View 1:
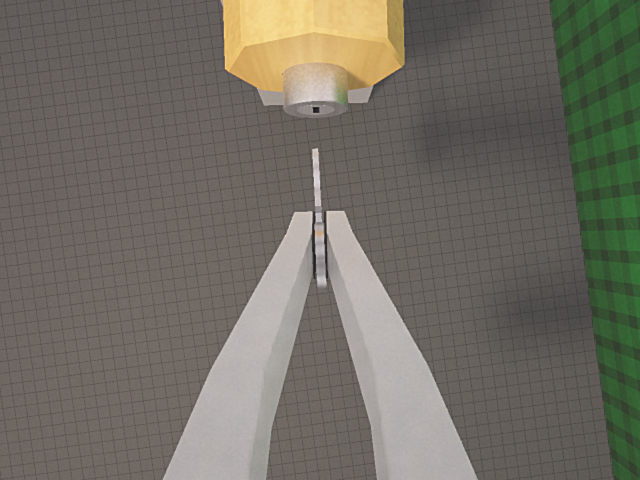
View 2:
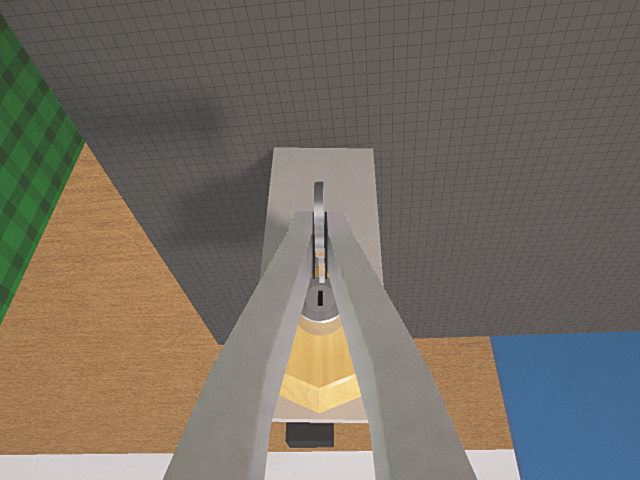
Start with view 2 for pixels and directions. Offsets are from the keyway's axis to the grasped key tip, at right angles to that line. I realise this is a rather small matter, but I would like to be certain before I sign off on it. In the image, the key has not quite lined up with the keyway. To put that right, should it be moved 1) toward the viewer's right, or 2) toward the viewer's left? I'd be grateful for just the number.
2
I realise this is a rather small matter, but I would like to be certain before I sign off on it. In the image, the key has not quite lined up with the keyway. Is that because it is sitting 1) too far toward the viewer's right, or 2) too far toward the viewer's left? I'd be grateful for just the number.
1
